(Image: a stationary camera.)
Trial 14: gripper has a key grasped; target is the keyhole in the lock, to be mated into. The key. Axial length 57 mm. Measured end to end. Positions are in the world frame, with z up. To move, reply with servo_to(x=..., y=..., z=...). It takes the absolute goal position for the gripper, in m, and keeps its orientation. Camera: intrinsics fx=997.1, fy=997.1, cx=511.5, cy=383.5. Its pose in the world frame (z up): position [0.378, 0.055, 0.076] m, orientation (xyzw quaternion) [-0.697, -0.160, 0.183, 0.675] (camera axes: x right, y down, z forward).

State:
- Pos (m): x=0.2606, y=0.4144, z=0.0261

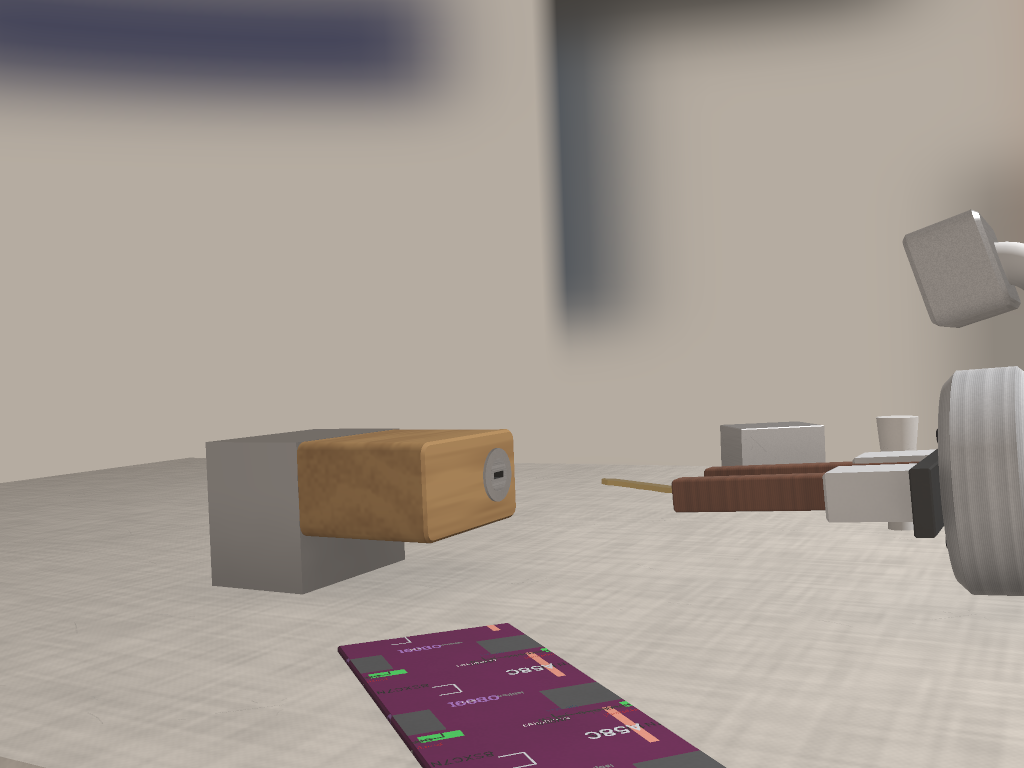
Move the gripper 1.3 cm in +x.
servo_to(x=0.2736, y=0.4144, z=0.0261)
